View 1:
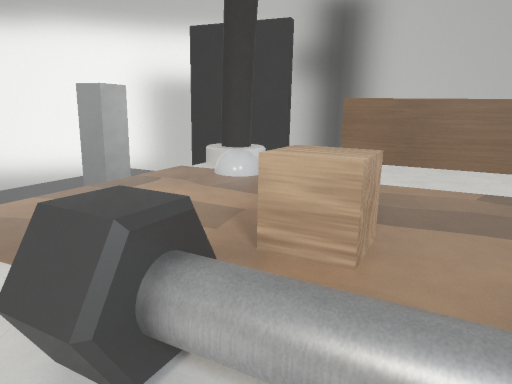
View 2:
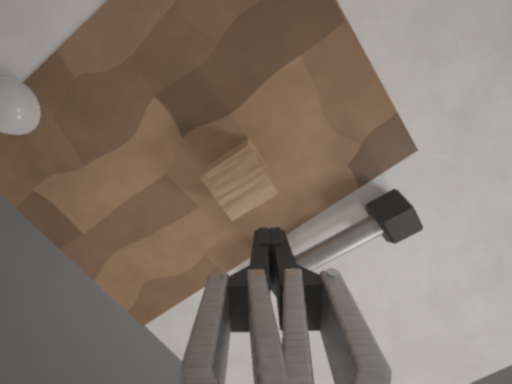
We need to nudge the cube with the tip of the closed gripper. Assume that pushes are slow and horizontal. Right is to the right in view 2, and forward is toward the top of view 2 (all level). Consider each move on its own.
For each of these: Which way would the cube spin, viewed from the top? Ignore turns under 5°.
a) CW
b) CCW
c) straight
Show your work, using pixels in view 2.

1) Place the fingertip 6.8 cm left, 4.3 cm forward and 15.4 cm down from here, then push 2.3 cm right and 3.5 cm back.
Center of mass: (240, 177)
Path: (197, 135) to (220, 168)
Looking along the push, its line passes 1.5 cm right of the center of mass.
Pushing on the right turns it counterclockwise.
Answer: b

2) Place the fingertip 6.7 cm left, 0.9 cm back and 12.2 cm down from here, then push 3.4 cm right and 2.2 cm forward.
Center of mass: (240, 177)
Path: (195, 193) to (229, 171)
Looking along the push, its line passes 1.5 cm left of the center of mass.
Pushing on the left turns it clockwise.
Answer: a
